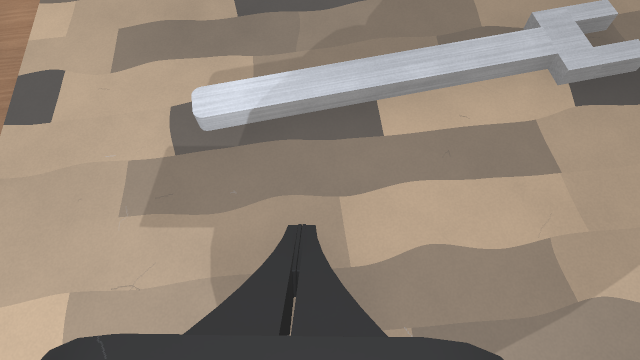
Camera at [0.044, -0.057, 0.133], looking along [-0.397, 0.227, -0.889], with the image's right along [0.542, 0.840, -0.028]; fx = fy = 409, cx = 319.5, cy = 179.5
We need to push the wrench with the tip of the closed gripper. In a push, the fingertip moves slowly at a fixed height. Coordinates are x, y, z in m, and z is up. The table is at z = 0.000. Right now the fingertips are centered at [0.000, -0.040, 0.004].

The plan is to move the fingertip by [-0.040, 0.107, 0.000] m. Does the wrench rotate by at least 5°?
No

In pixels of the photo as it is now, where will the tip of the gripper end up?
[465, 30]

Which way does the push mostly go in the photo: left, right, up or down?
up

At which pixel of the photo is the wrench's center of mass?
[435, 67]

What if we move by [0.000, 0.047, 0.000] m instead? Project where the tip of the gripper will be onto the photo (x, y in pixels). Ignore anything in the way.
[414, 166]
